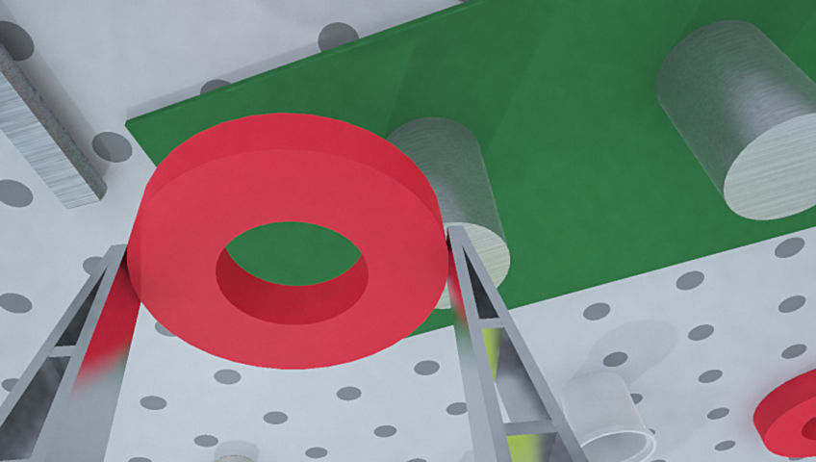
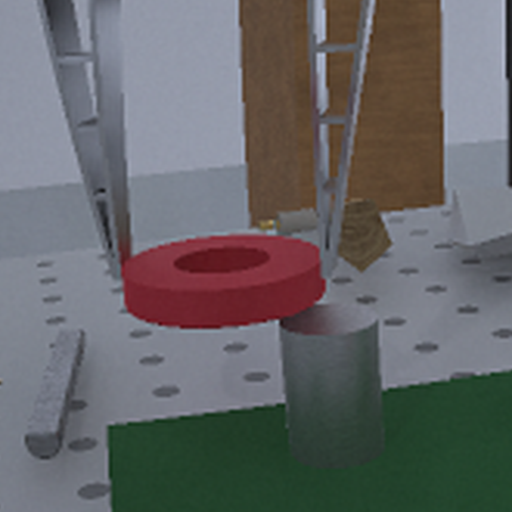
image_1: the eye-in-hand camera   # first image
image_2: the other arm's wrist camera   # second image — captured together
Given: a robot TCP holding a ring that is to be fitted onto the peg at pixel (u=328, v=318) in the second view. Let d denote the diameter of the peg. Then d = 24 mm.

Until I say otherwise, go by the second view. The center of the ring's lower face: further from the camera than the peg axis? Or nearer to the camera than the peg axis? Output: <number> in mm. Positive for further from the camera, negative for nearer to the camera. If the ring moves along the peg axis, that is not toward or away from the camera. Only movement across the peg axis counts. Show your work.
The second view: leading end at [225, 295], peg at [328, 318]
The first view: leading end at [295, 237], peg at [448, 268]
Let g be the gap along the axis, d the offset away from the second view's camera, and s the offset to the right in the second view
s ≈ -25.1 mm
In the second view it looks 7.3 mm out along the axis: 0.95 g + 0.32 d + 0.02 s = 7.3
In the first view it looks -9.8 mm out along the axis: 0.73 g - 0.68 d - 0.01 s = -9.8
Solving: g = 2.4 mm, d = 17.3 mm
Final answer: 17.3
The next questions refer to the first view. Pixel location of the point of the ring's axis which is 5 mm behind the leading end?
[294, 258]
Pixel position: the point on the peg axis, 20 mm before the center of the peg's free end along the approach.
[463, 352]
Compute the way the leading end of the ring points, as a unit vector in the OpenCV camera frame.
[-0.08, -0.68, 0.73]
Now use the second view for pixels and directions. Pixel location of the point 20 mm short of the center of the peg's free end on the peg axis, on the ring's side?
[323, 237]
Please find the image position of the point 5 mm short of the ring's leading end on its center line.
[223, 276]
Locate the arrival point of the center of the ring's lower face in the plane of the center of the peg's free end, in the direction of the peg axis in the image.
[225, 304]
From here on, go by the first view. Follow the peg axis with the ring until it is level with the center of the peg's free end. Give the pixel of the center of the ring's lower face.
[296, 229]
